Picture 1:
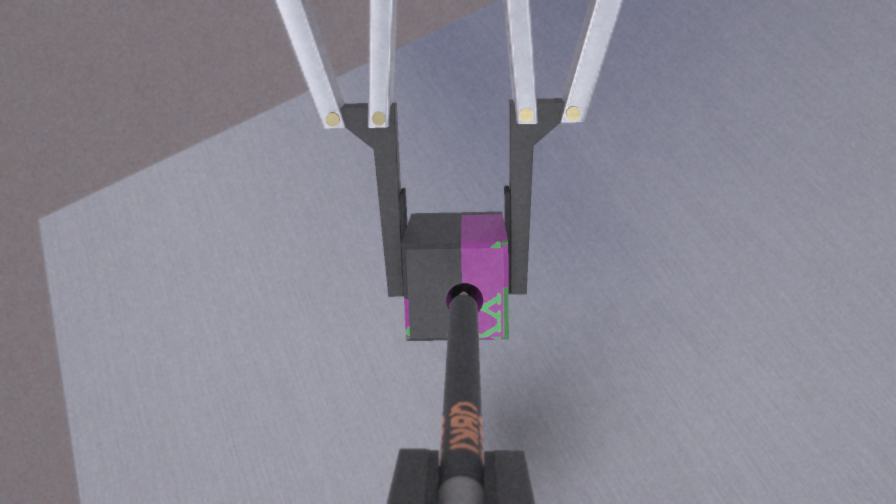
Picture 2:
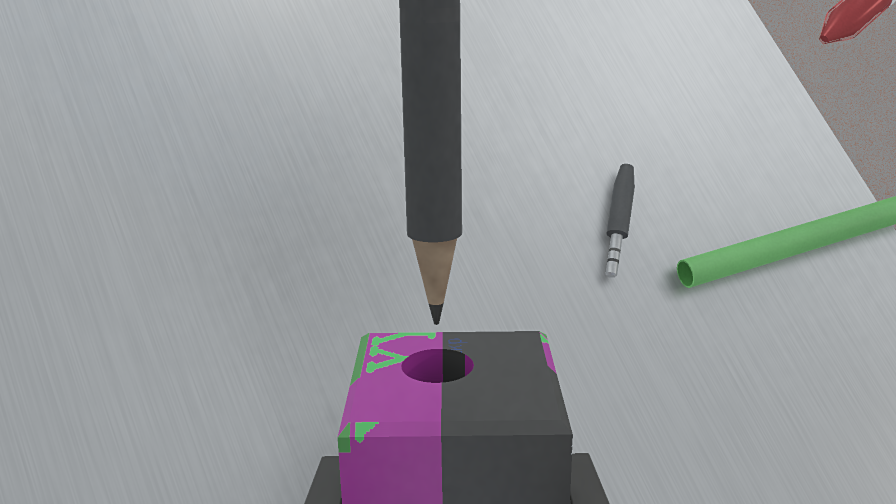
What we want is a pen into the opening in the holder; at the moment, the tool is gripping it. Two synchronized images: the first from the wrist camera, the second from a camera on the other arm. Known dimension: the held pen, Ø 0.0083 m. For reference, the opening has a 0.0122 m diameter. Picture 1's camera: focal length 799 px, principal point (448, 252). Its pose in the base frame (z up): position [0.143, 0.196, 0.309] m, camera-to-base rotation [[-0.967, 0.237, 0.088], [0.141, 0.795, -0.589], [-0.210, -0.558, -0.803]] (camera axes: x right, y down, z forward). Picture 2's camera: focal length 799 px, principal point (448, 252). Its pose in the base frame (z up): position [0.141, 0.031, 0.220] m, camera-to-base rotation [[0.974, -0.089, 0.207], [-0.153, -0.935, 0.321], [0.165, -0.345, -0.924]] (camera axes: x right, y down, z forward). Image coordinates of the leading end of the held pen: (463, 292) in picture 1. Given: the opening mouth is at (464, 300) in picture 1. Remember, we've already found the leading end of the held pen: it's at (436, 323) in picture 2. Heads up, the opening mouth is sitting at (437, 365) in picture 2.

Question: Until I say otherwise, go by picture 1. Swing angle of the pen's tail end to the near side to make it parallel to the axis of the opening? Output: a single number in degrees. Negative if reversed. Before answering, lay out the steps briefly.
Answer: Leading end at (463, 292)
50 mm back along its center line: (462, 354)
If it were straight, that would be at (462, 354)
The difference has a component of 0.0 px to the near side
At about 3.72 px/mm, that's 0.0 / 3.72 = 0.0 mm
Its tail end leans asin(0.0 / 50) = 0° that way
Final answer: 0

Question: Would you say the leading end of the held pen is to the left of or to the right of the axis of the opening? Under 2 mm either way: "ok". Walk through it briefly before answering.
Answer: Leading end at (463, 292), opening at (464, 300)
Gap along the axis ≈ 10.5 mm
Pushed straight in, it lands at (463, 282)
Its miss has a component of 1.0 px left
Scale that way ≈ 3.08 px/mm
Offset = 1.0 / 3.08 = 0.3 mm
Final answer: ok

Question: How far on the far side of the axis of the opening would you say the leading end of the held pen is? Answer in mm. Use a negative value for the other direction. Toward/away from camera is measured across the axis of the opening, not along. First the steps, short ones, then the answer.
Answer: Picture 1: leading end at (463, 292), opening at (464, 300)
Picture 2: leading end at (436, 323), opening at (437, 365)
Let g be the gap along the axis, d the offset away from picture 1's camera, and s the offset to the right in picture 1
s ≈ -0.3 mm
In picture 1 it looks -2.7 mm out along the axis: 0.32 g + 0.95 d = -2.7
In picture 2 it looks 6.4 mm out along the axis: 0.89 g + 0.46 d + 0.03 s = 6.4
Solving: g = 10.5 mm, d = -6.4 mm
Final answer: -6.4

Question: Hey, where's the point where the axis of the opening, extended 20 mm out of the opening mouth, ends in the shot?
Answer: (464, 322)

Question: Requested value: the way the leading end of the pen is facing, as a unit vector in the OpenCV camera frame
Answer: [0.02, -0.26, 0.96]

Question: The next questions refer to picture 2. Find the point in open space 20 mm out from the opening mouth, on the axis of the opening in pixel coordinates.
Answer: (435, 252)

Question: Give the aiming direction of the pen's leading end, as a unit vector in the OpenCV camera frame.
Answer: [0.01, 0.94, 0.34]

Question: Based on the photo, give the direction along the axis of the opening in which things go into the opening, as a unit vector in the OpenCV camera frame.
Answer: [0.01, 0.94, 0.34]

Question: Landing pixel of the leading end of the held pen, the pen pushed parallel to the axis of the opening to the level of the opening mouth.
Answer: (437, 383)
